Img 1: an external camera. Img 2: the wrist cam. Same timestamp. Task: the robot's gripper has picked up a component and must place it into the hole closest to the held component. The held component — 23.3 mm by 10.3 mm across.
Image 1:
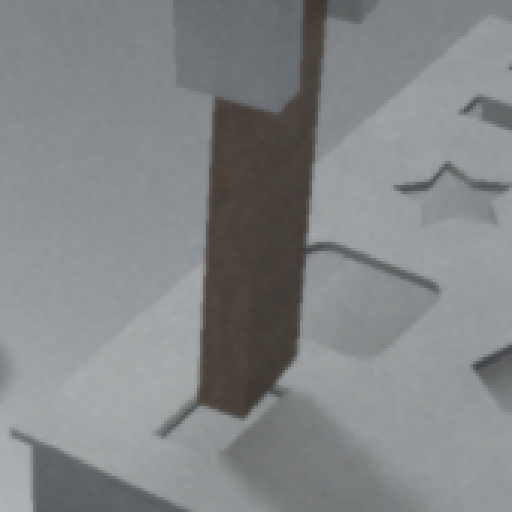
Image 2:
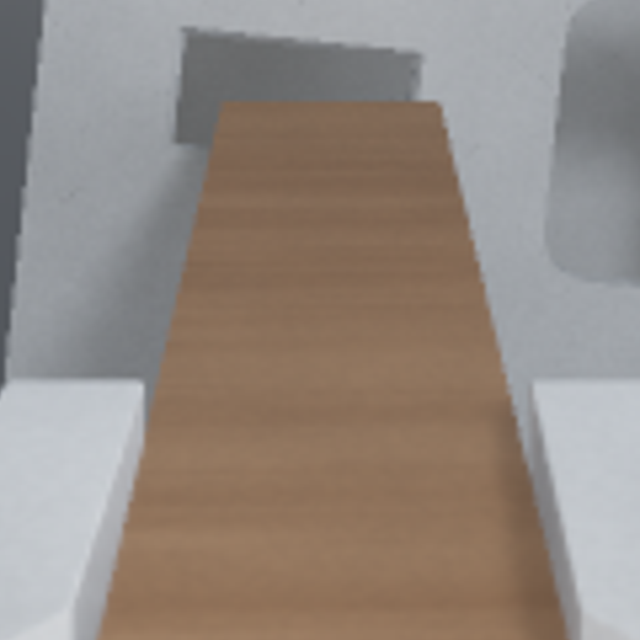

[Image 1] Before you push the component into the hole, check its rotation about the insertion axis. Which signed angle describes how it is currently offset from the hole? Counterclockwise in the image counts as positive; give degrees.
+6.3°
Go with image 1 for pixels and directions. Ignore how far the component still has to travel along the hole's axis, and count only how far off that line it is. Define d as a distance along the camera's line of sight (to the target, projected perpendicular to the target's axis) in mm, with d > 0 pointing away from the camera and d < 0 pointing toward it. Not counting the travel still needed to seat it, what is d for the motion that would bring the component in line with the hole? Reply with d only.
-2.5
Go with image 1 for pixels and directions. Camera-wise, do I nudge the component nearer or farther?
nearer
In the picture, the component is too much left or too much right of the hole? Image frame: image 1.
Too much right
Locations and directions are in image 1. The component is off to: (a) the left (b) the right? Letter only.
b
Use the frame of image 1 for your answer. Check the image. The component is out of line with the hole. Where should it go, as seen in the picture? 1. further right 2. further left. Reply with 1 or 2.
2
